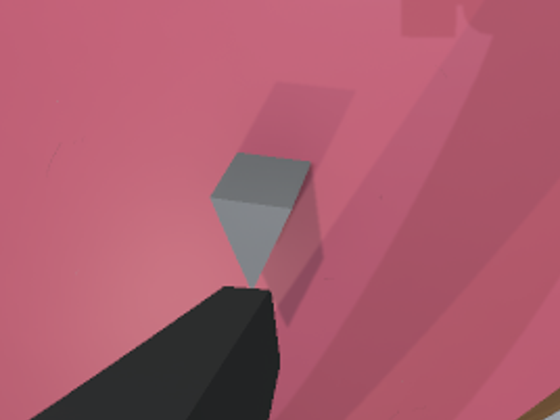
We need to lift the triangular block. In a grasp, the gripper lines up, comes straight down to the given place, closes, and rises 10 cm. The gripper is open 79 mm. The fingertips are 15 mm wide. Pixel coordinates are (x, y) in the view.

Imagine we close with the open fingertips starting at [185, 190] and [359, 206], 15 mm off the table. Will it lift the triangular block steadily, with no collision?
Yes
